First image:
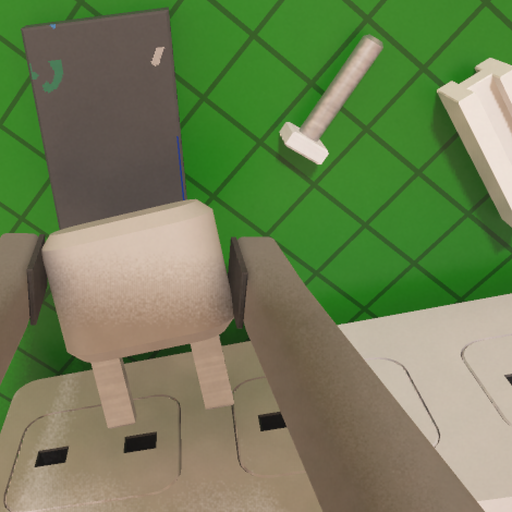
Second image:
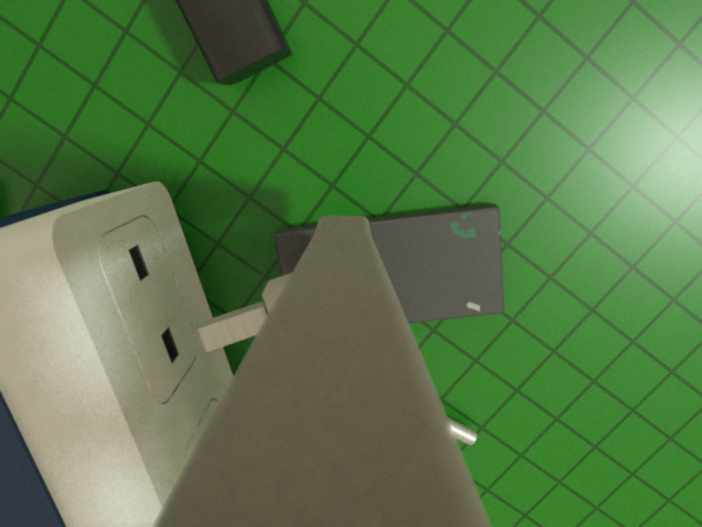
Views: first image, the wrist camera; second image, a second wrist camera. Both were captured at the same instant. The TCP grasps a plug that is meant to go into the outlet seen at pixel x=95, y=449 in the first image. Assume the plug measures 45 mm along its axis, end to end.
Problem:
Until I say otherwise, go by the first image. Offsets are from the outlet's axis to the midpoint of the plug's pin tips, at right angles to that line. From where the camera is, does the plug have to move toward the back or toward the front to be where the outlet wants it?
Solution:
back
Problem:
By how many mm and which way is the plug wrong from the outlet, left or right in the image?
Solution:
19 mm right
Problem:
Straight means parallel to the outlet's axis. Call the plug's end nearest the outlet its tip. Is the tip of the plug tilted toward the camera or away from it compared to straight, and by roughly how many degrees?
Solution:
Toward the camera, 16°
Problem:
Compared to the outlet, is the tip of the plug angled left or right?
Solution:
Left.
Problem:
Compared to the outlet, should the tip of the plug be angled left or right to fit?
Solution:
Right.
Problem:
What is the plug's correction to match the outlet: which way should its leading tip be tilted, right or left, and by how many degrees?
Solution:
Right, 4 degrees
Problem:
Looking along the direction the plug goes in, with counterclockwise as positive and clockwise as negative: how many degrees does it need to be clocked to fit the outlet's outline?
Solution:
-3°
